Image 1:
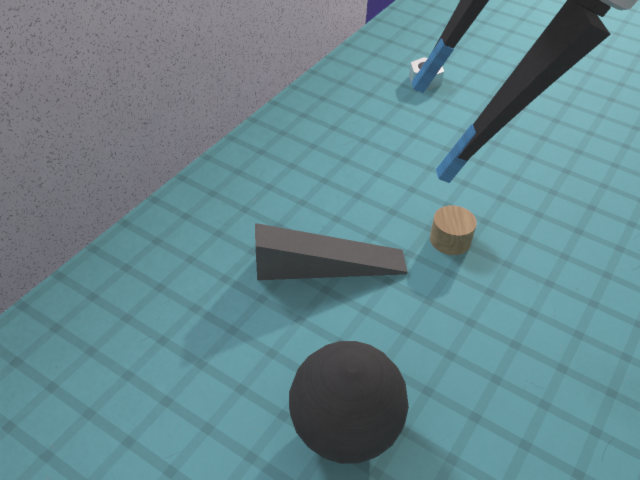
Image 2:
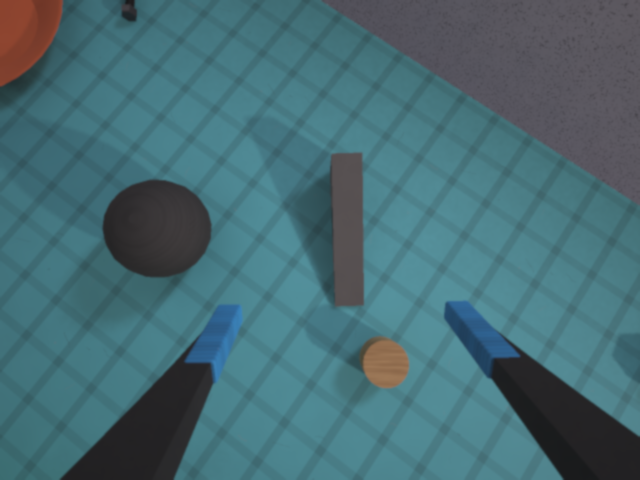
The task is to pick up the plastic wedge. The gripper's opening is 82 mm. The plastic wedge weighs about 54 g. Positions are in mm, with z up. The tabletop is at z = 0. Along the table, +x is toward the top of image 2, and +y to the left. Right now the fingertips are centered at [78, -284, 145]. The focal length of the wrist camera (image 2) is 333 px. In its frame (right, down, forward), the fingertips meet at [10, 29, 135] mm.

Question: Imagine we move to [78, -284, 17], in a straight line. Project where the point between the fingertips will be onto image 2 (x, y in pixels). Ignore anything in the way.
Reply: [331, 301]

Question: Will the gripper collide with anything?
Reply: No

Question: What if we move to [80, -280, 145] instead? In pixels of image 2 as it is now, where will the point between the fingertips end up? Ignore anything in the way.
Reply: [333, 305]

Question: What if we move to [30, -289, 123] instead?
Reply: [351, 417]

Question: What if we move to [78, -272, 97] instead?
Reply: [315, 306]

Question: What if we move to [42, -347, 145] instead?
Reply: [503, 403]
